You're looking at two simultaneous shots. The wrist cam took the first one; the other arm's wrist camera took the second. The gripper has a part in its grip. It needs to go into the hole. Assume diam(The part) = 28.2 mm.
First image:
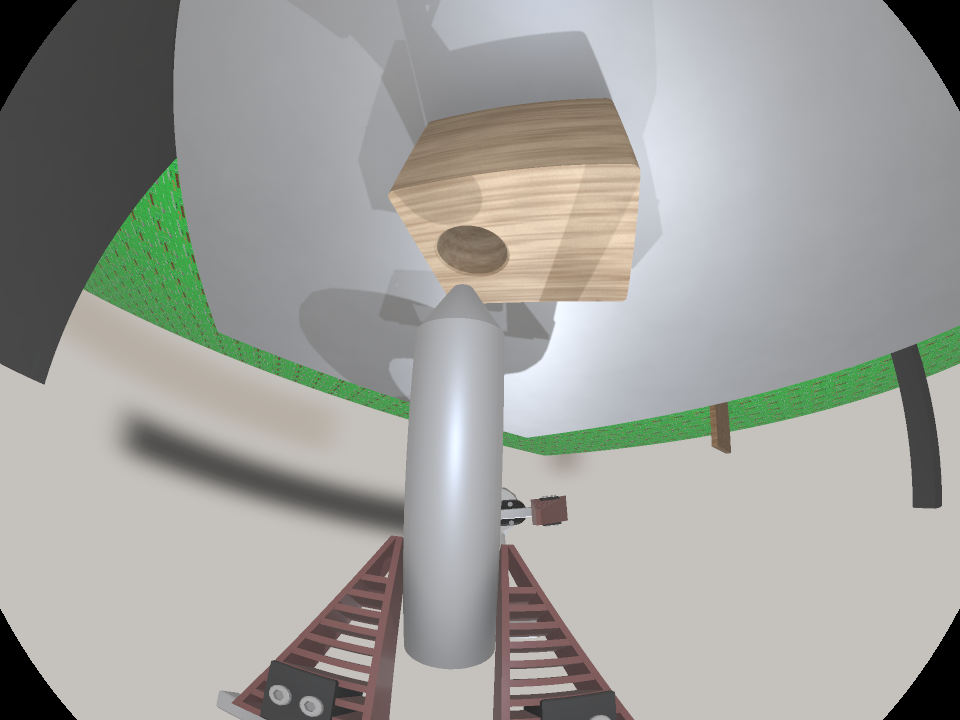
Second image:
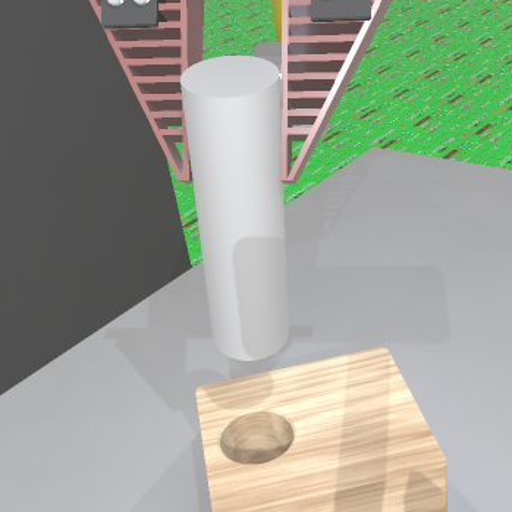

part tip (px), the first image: [463, 289]
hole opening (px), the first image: [471, 253]
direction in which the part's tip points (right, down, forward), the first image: [0.03, -0.96, 0.29]
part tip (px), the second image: [253, 365]
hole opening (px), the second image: [256, 435]
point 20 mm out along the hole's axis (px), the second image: [248, 396]
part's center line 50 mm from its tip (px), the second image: [244, 263]
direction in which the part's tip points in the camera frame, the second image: [0.06, 0.76, 0.65]
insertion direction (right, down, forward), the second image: [0.15, 0.83, 0.54]
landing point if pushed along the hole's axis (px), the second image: [262, 415]
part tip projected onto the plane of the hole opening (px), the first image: [474, 234]

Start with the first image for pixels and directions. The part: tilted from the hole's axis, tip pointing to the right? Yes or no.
no

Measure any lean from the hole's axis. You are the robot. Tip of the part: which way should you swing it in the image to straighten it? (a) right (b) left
a

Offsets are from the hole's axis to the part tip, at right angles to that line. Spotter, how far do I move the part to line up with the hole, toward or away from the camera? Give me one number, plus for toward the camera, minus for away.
-11 mm

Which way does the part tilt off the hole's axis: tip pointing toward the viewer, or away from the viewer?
toward

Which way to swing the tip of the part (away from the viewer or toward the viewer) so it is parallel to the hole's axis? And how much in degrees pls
away, 6°
